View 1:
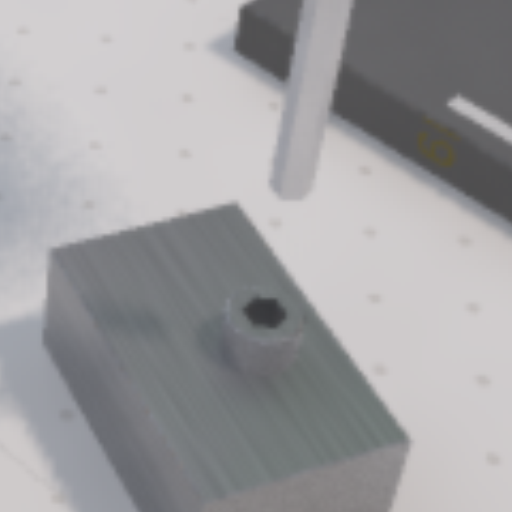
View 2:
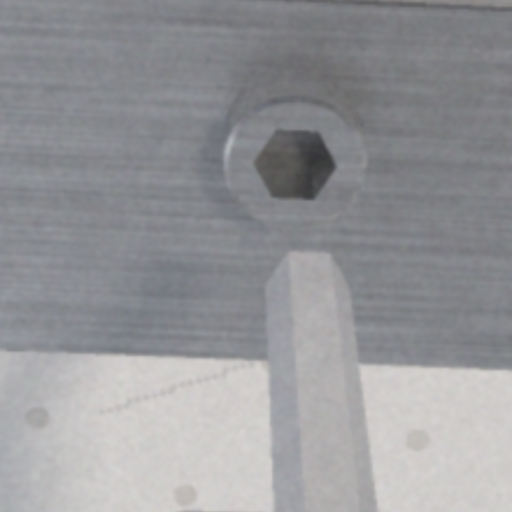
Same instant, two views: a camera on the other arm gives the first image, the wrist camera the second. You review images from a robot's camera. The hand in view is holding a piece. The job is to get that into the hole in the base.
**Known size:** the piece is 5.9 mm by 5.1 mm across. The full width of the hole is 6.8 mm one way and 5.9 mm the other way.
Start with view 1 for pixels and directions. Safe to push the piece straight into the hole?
Yes. It's lined up and straight, so push it straight in.
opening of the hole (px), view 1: [265, 312]
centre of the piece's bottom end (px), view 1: [290, 189]
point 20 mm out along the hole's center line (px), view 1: [285, 209]
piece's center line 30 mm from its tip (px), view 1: [326, 6]
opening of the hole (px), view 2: [295, 164]
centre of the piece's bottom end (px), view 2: [307, 284]
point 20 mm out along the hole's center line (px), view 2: [302, 262]
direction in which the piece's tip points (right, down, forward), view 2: [-0.05, -0.28, 0.96]
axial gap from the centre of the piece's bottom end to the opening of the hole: 24 mm
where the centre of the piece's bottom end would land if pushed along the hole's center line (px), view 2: [297, 165]
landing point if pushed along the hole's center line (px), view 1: [265, 313]
